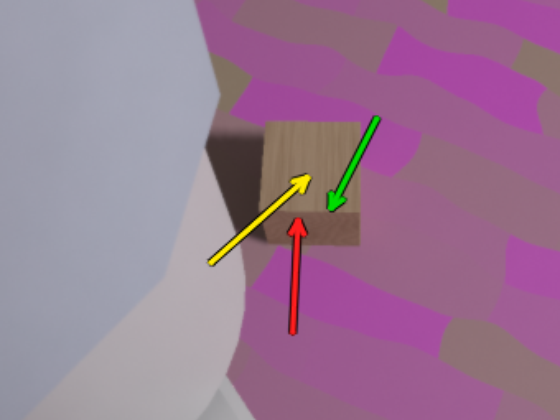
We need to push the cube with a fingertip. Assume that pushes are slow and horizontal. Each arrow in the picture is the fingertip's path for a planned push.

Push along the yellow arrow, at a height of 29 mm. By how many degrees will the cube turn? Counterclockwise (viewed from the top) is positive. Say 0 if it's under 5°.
0
